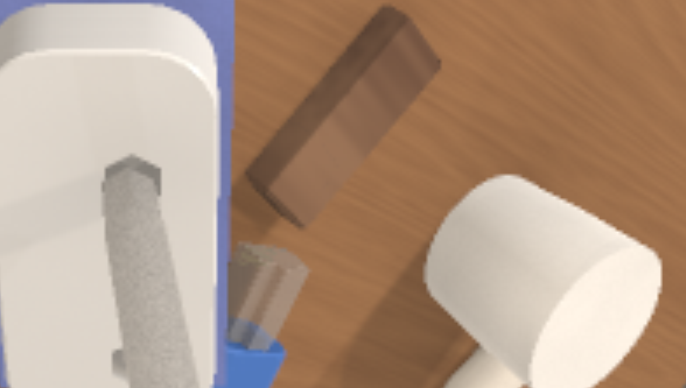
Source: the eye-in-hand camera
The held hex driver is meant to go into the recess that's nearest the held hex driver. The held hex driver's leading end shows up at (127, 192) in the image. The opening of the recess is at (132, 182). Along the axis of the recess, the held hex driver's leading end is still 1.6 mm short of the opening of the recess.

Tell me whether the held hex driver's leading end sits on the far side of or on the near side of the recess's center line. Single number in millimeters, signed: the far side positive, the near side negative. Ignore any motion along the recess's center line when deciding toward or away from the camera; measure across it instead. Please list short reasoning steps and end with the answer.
Leading end at (127, 192), recess at (132, 182)
Gap along the axis ≈ 1.6 mm
Pushed straight in, it lands at (127, 184)
Its miss has a component of 2.8 px to the far side
Scale that way ≈ 6.78 px/mm
Offset = 2.8 / 6.78 = 0.4 mm
Answer: 0.4
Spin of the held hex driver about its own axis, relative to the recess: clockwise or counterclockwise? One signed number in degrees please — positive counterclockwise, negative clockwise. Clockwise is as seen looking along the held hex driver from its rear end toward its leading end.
-1
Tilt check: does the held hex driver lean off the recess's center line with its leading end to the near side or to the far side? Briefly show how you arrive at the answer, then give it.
Leading end at (127, 192)
30 mm back along its center line: (152, 323)
If it were straight, that would be at (127, 348)
The difference has a component of 23.3 px to the near side
At about 6.95 px/mm, that's 23.3 / 6.95 = 3.4 mm
Its rear end leans asin(3.4 / 30) = 7° that way, so its leading end points to the far side
Answer: Far side
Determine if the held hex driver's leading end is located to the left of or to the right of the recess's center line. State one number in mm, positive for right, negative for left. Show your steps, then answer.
Leading end at (127, 192), recess at (132, 182)
Gap along the axis ≈ 1.6 mm
Pushed straight in, it lands at (127, 184)
Its miss has a component of 5.0 px left
Scale that way ≈ 8.01 px/mm
Offset = 5.0 / 8.01 = 0.6 mm
Answer: -0.6
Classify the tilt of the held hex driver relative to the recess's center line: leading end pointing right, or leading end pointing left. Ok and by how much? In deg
5° left
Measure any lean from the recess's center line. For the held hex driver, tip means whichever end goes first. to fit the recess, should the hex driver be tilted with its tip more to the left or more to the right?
right
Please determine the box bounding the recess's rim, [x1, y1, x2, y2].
[104, 156, 161, 207]
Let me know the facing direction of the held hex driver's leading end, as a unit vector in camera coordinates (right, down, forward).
[-0.13, -0.67, 0.73]
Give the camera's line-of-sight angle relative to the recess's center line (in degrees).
35
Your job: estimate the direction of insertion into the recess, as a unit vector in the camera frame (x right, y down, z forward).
[-0.03, -0.75, 0.66]
